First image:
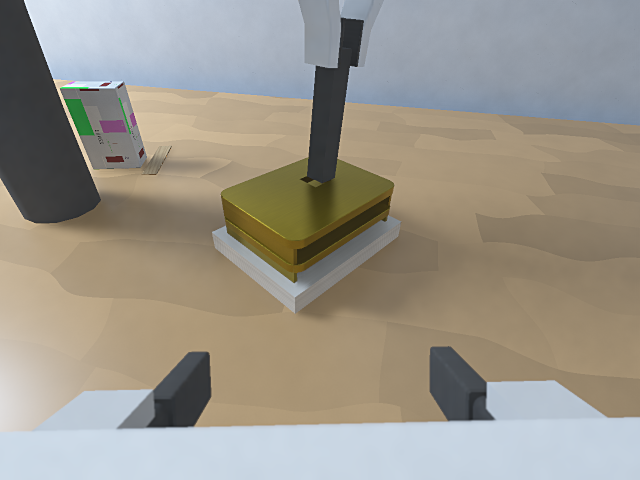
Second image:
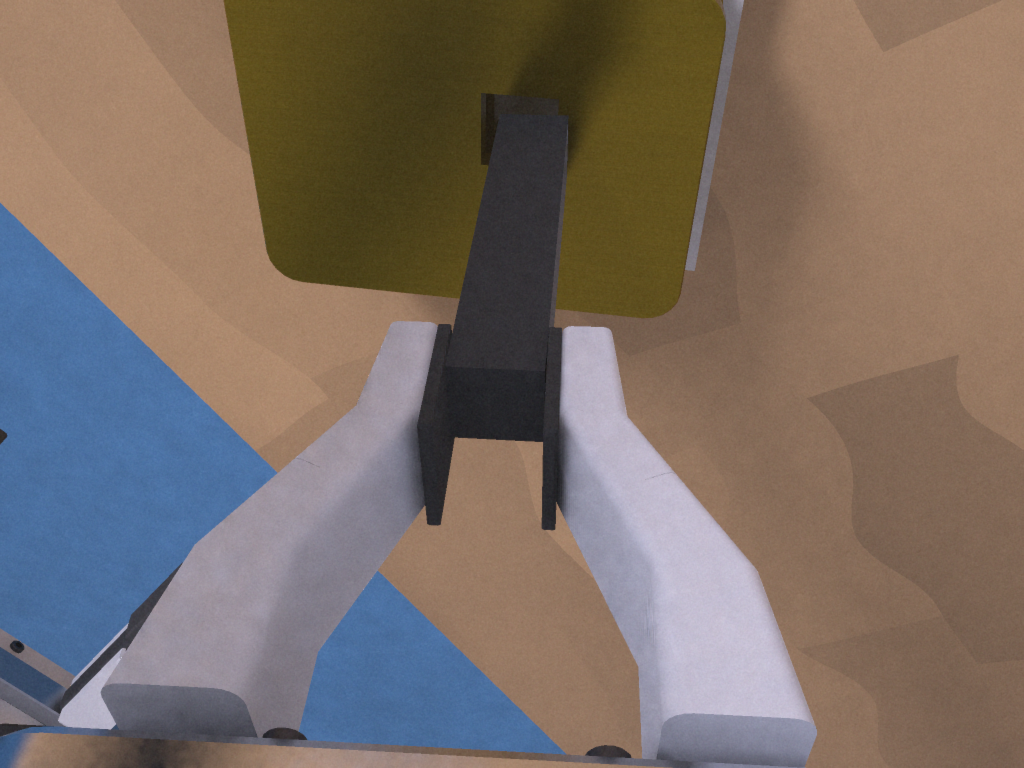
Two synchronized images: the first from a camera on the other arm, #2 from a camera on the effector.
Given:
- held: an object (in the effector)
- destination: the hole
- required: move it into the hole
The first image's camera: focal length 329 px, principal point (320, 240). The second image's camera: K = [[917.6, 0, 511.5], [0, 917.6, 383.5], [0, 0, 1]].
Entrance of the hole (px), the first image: (315, 179)
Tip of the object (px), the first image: (320, 177)
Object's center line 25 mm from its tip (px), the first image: (324, 147)
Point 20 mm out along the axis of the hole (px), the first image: (316, 156)
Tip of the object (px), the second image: (534, 146)
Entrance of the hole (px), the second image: (518, 133)
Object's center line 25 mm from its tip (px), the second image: (526, 198)
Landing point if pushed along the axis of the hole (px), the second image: (534, 143)
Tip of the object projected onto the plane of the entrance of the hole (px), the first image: (320, 178)

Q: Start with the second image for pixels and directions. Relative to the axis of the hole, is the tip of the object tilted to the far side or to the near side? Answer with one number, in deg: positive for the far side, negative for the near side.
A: -1

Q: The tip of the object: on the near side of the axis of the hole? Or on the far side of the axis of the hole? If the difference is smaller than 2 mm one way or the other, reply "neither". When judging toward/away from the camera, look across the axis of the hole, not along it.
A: neither

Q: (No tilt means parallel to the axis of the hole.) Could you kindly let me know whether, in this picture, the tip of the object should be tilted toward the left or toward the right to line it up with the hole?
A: The tip should be tilted toward the right.

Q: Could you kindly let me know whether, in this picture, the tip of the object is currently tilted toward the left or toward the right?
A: The tip is tilted toward the left.

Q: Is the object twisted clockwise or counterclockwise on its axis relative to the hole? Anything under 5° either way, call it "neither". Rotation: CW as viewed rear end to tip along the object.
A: neither

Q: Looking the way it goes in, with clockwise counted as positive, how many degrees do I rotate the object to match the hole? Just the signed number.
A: +2

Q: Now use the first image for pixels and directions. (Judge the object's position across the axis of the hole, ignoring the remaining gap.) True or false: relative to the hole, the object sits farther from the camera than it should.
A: True

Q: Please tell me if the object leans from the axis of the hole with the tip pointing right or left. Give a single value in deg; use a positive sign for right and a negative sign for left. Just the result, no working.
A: -4

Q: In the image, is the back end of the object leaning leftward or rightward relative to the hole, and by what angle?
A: Rightward, 4°

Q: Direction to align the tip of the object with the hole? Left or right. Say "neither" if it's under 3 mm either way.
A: Left
